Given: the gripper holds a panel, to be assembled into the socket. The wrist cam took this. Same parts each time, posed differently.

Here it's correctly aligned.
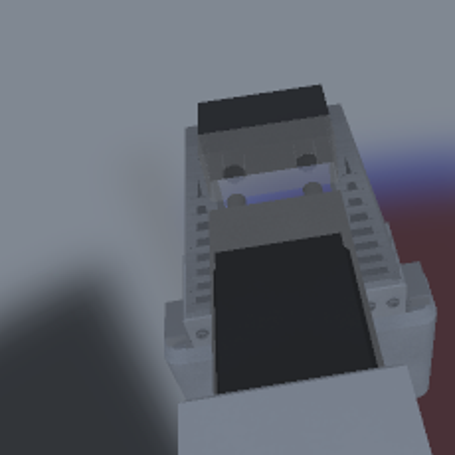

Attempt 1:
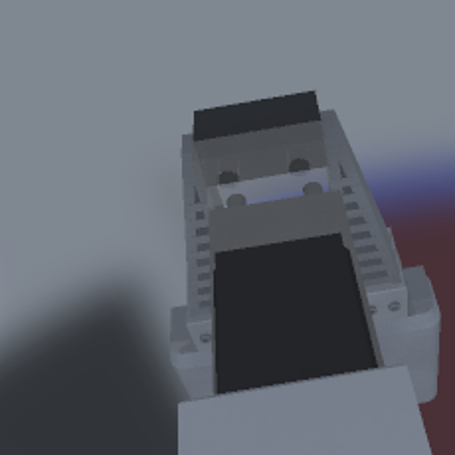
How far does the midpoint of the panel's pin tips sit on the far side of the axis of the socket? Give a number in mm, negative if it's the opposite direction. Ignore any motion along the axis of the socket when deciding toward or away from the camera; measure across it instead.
-2
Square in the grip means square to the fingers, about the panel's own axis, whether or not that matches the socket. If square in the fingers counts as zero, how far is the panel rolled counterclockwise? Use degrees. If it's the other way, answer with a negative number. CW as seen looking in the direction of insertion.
0
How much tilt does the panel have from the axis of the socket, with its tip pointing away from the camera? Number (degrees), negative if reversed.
-1
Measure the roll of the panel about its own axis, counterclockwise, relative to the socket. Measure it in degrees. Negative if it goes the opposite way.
-2
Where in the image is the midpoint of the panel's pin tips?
(274, 193)
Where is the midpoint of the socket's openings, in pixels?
(263, 174)
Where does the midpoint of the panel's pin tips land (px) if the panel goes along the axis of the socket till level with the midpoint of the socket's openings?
(271, 165)
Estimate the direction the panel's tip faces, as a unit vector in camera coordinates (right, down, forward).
[-0.14, -0.71, 0.69]
